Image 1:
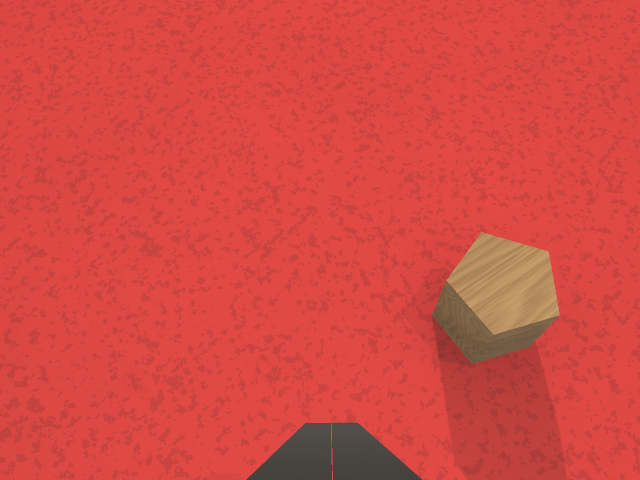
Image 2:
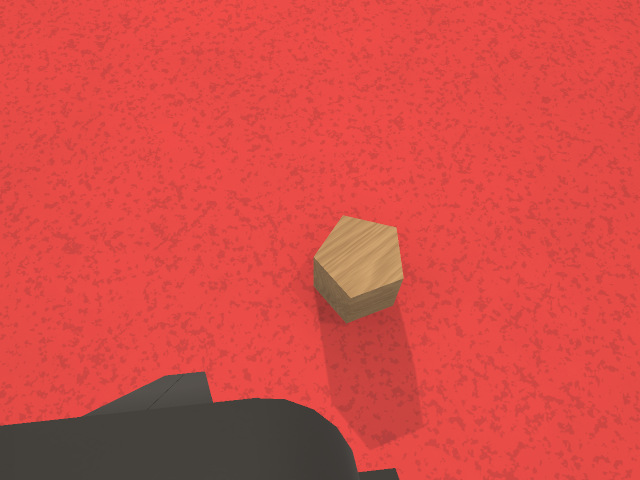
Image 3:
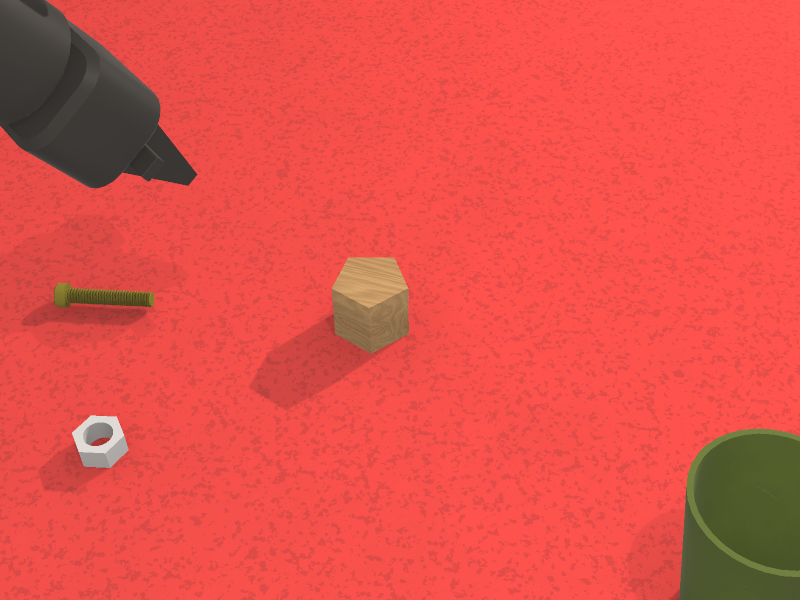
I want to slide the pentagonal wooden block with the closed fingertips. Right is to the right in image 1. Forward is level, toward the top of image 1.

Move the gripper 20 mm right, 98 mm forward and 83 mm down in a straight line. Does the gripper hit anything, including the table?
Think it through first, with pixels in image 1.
Path of the gripper's tip: (331, 437) to (376, 240)
Height above the table: 110 mm to 27 mm
Nothing is in the way.
Answer: No
